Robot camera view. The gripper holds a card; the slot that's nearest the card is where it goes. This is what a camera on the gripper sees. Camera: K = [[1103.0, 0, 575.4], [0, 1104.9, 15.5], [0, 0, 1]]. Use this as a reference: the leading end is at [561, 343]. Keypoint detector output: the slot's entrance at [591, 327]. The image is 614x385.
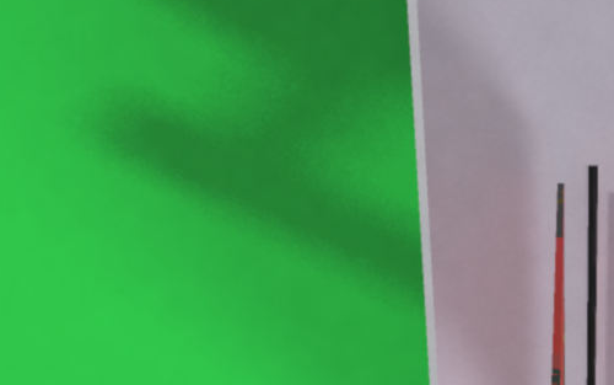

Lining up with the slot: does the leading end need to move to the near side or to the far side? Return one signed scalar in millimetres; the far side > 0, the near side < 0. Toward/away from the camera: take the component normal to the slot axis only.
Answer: -0.1
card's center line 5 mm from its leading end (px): [561, 366]
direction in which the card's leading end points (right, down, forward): [0.00, -0.38, 0.93]
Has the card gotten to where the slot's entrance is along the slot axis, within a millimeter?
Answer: no
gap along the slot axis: 3.5 mm
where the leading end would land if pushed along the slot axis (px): [561, 328]
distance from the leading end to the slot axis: 4.4 mm
